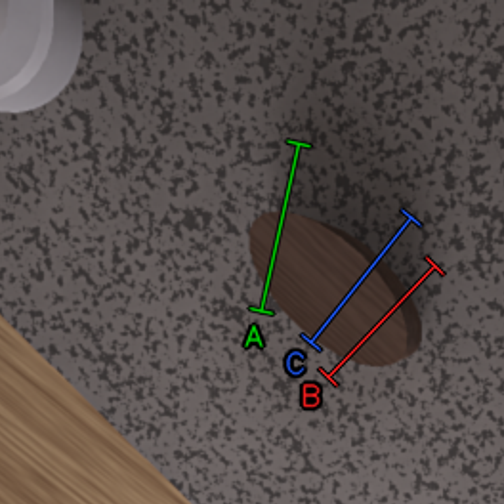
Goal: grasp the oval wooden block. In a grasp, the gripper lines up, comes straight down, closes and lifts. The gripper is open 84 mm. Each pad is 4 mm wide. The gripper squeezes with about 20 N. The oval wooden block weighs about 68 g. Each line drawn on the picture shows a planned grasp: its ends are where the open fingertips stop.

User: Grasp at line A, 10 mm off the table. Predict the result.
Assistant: It slips out as the fingers close.
